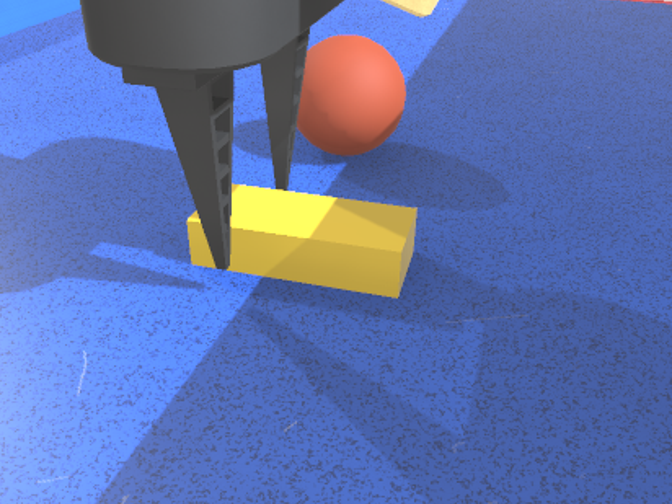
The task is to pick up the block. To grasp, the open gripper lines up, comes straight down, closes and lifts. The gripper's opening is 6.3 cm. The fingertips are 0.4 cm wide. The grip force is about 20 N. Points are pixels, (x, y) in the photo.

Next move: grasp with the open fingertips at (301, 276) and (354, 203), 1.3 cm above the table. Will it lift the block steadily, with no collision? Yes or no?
Yes
